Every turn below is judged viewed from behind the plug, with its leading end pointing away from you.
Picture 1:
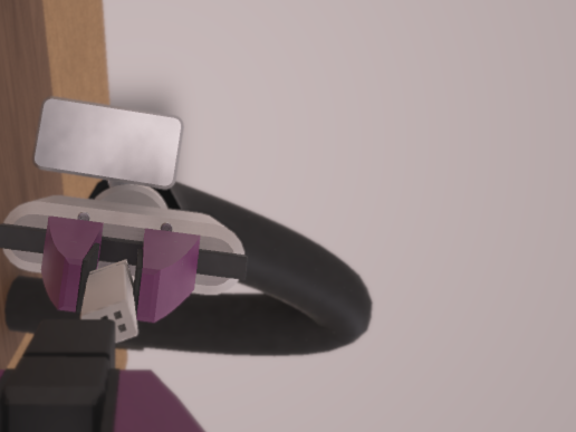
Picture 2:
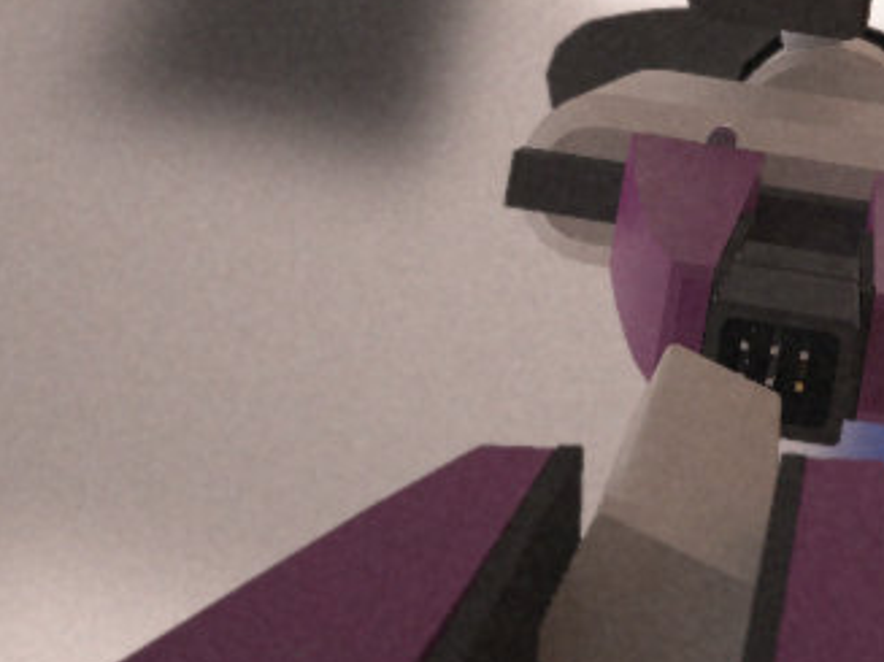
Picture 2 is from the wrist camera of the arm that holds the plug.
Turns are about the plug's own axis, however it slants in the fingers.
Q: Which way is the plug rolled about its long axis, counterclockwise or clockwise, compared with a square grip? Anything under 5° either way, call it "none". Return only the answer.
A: clockwise

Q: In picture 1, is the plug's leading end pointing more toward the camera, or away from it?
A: toward
